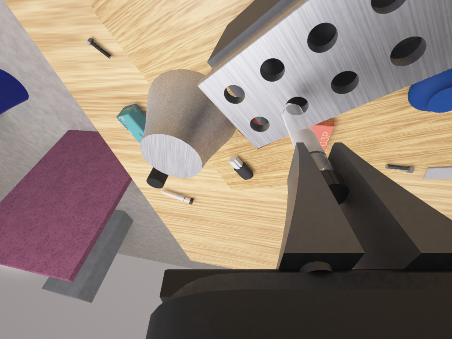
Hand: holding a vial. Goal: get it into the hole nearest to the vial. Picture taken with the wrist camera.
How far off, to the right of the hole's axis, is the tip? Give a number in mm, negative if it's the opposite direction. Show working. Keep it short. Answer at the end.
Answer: Tip at (288, 105), hole at (296, 106)
Gap along the axis ≈ 9.6 mm
Pushed straight in, it lands at (289, 94)
Its miss has a component of 8.4 px to the left
Scale that way ≈ 1.93 px/mm
Offset = 8.4 / 1.93 = 4.4 mm
So: -4.4
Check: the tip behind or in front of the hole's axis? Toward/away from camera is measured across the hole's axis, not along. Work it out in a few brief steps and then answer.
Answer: Tip at (288, 105), hole at (296, 106)
Gap along the axis ≈ 9.6 mm
Pushed straight in, it lands at (289, 94)
Its miss has a component of 12.0 px toward the viewer
Scale that way ≈ 1.6 px/mm
Offset = 12.0 / 1.6 = 7.5 mm
So: in front
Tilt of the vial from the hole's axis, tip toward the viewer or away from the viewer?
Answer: away
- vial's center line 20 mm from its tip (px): (297, 125)
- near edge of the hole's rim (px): (297, 96)
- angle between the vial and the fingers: 0°
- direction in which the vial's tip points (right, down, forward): [0.00, -0.66, 0.75]
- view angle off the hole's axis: 35°
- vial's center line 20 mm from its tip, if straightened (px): (286, 131)
